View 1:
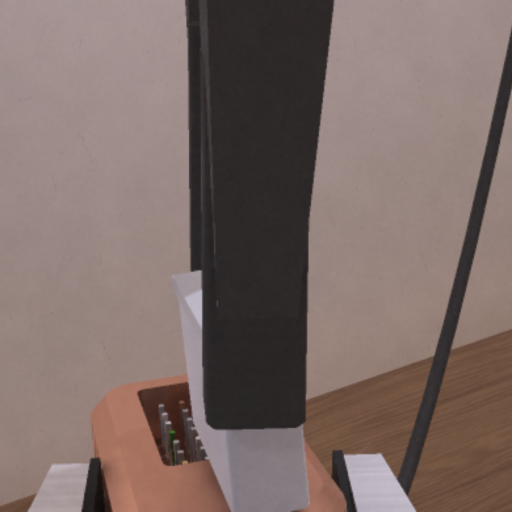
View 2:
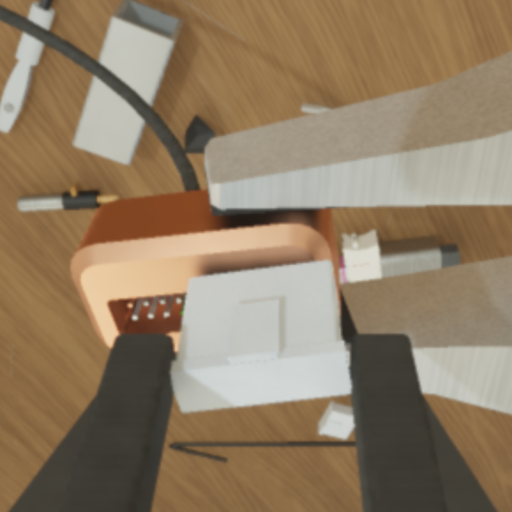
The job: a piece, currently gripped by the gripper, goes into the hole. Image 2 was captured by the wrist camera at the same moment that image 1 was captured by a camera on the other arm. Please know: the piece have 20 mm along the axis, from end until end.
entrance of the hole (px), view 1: [182, 419]
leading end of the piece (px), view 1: [246, 461]
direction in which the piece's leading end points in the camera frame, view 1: [0.11, 0.97, 0.23]
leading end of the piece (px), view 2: [263, 286]
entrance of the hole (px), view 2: [179, 313]
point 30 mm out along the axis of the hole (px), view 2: [140, 463]
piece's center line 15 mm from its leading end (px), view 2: [261, 355]
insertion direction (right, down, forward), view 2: [0.05, -0.53, 0.85]
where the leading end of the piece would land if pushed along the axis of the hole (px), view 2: [264, 283]
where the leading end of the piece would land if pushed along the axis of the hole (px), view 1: [247, 468]
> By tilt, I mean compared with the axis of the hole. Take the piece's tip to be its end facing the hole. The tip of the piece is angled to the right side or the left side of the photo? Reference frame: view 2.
It is angled to the left side.
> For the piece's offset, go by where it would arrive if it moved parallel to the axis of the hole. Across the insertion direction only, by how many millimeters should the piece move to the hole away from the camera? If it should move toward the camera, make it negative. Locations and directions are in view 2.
+10.2 mm
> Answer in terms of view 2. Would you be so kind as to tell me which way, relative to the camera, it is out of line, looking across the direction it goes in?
Toward the camera
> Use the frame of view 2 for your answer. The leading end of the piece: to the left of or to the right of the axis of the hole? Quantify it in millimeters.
13.4 mm right
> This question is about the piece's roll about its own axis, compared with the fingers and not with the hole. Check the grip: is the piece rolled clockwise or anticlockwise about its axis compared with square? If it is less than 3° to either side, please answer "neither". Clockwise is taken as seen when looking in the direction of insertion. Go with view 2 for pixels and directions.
anticlockwise
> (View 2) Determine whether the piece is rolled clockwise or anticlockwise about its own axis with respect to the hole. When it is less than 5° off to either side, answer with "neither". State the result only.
neither
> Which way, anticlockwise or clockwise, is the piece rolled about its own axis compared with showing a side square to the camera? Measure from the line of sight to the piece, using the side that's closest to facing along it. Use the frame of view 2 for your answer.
anticlockwise
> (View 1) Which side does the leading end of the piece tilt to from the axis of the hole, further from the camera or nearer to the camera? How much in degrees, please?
3° further
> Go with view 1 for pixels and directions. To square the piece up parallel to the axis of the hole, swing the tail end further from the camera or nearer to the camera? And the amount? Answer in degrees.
3° further
